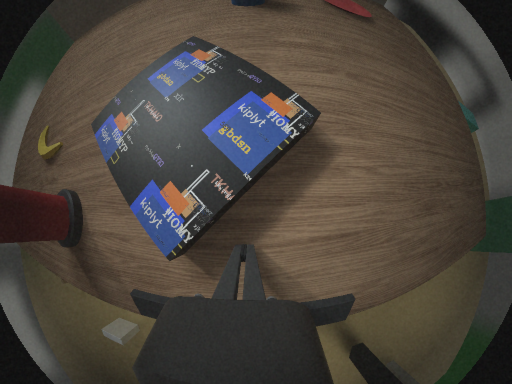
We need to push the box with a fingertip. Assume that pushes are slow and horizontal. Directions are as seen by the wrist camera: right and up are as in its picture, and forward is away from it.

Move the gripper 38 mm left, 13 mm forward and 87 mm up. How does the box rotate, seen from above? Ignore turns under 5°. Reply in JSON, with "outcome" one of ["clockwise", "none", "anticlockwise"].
{"outcome": "none"}

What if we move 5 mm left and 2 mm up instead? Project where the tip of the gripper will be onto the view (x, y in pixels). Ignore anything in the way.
[239, 245]

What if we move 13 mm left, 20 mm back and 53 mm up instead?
[225, 189]

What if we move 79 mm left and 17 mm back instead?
[159, 247]

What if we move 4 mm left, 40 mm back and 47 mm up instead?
[234, 198]
